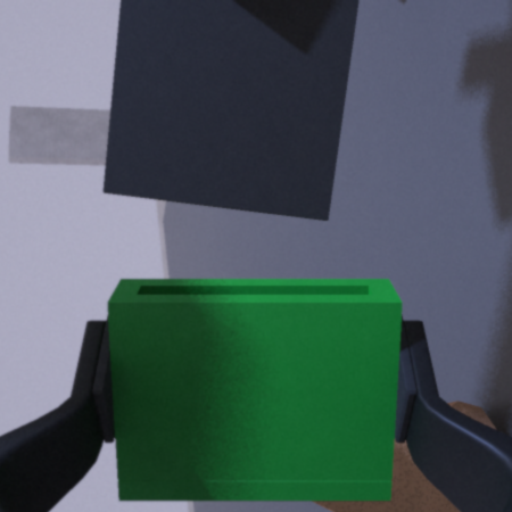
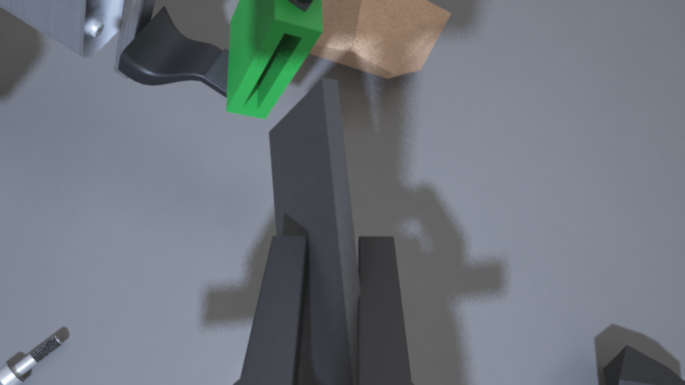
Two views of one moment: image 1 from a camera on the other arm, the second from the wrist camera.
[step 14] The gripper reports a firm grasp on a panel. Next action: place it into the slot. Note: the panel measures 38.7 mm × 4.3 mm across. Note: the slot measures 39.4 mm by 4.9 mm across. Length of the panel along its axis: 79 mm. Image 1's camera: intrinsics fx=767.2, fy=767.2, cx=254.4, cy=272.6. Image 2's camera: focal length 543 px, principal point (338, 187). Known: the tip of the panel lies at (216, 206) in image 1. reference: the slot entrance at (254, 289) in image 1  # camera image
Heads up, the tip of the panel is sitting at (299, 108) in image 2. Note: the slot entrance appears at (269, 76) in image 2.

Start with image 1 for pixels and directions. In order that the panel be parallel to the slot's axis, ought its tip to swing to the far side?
yes
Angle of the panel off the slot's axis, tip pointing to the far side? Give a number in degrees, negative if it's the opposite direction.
-7.2
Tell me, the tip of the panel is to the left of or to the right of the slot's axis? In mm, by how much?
left, 6 mm
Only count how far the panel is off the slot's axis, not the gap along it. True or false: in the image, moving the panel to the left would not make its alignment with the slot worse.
False
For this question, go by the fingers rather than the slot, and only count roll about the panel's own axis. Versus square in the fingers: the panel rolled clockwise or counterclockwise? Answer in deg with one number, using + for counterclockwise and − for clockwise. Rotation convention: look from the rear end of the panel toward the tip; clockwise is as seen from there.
-29.0
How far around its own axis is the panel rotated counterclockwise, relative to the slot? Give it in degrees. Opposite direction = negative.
-0.8
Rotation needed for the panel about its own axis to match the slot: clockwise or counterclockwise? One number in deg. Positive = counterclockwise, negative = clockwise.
0.8
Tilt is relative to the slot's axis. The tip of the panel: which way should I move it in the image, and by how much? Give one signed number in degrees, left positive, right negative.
-7.3°
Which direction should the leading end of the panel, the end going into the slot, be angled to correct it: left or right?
right
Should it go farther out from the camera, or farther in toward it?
Farther in toward the camera, 7 mm.
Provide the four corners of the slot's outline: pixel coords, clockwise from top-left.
(140, 285), (368, 285), (372, 294), (136, 294)
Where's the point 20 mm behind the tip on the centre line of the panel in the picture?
(230, 88)
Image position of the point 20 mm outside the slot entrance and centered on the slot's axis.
(254, 172)
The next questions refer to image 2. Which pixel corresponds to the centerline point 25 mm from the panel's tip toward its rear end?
(307, 195)
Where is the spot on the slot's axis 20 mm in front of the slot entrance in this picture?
(268, 136)
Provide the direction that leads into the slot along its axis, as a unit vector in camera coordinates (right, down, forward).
[-0.04, -0.92, 0.39]
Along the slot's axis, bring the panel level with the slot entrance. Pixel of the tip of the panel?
(299, 68)
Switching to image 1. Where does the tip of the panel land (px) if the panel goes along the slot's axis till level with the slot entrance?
(217, 278)
